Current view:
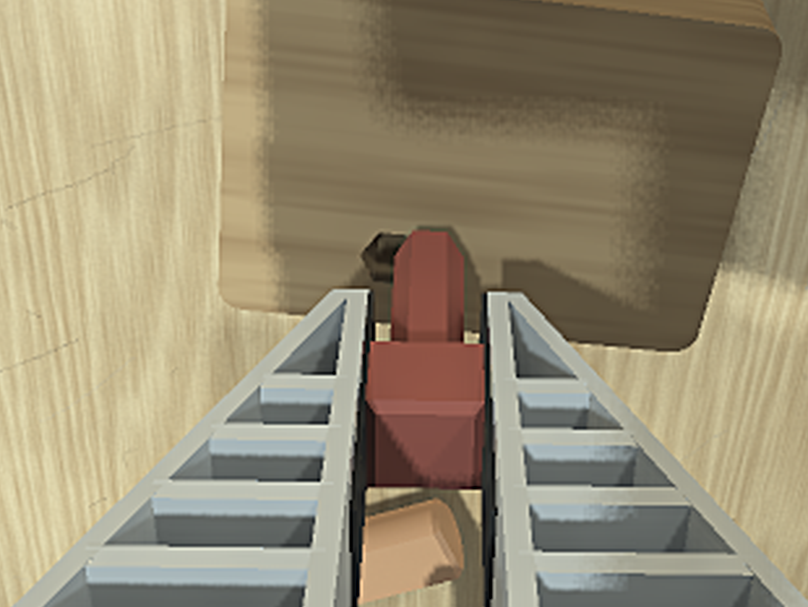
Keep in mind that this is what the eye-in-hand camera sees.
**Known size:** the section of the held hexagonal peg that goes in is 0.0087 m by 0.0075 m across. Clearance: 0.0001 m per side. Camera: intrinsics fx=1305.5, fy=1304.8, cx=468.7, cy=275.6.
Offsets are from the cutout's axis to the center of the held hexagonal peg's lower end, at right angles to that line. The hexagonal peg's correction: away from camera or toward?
Away from the camera.

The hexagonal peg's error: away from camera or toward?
Toward the camera.

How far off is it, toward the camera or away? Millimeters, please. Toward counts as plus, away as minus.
+3.9 mm

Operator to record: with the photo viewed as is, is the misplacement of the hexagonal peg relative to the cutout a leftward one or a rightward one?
Rightward

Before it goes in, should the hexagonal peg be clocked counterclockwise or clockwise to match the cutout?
clockwise

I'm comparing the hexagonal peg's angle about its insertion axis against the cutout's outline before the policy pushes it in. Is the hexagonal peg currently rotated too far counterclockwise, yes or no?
Yes.

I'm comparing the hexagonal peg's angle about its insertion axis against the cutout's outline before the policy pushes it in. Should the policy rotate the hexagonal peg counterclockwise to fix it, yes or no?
No.
